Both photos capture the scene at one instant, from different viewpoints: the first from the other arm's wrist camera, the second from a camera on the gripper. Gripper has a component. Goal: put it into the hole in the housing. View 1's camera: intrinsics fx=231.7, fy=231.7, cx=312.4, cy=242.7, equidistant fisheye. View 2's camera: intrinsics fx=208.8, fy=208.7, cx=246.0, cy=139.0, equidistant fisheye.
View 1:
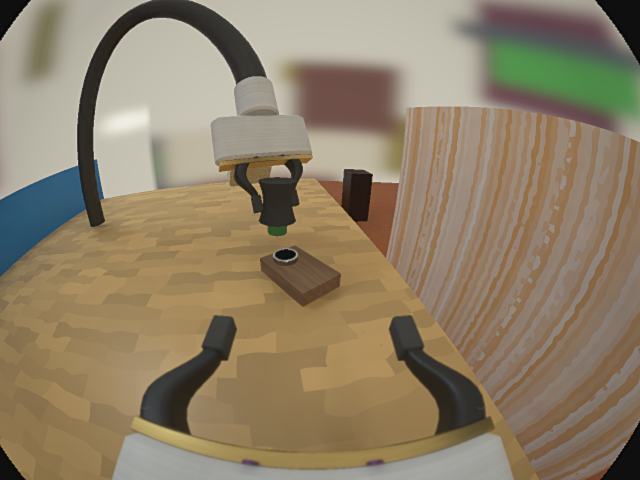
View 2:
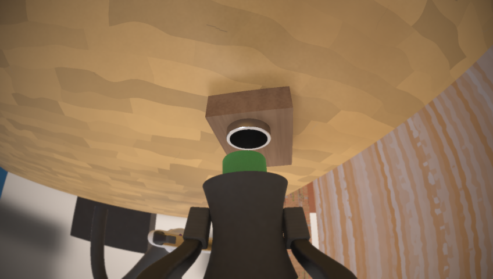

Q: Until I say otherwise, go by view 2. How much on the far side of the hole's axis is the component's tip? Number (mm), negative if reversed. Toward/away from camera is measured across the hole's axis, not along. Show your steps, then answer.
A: View 2: tip at [244, 160], hole at [248, 139]
View 1: tip at [277, 232], hole at [285, 254]
Let g be the gap along the axis, d the offset away from view 2's camera, and s the offset to the right in view 2
s ≈ -2.9 mm
In view 2 it looks 11.6 mm out along the axis: 0.86 g + 0.51 d + 0.01 s = 11.6
In view 1 it looks 27.6 mm out along the axis: 0.86 g - 0.46 d + 0.2 s = 27.6
Solving: g = 23.6 mm, d = -17.1 mm
=> -17.1
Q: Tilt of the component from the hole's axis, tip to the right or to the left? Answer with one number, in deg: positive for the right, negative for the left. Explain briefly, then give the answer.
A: Tip at [244, 160]
50 mm back along its center line: [248, 250]
If it were straight, that would be at [243, 250]
The difference has a component of 4.9 px to the right
At about 2.04 px/mm, that's 4.9 / 2.04 = 2.4 mm
Its back end leans asin(2.4 / 50) = 3° that way, so its tip points to the left
=> -3
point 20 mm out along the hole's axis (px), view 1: [285, 240]
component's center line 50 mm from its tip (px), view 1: [277, 193]
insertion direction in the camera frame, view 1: [-0.03, 0.89, 0.46]
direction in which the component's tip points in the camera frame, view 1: [-0.06, 0.90, 0.43]
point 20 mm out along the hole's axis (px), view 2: [248, 166]
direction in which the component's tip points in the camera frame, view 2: [-0.05, -0.85, 0.53]
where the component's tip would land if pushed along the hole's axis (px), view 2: [244, 125]
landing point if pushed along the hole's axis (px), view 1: [278, 249]
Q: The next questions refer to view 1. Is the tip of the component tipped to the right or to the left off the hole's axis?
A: left
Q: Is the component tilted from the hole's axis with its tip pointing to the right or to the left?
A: left
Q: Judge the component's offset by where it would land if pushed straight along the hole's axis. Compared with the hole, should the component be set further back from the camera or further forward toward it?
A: Further forward
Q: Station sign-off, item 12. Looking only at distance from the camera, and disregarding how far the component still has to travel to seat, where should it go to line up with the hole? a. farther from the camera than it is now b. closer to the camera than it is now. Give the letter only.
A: b
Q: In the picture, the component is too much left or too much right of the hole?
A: Too much left
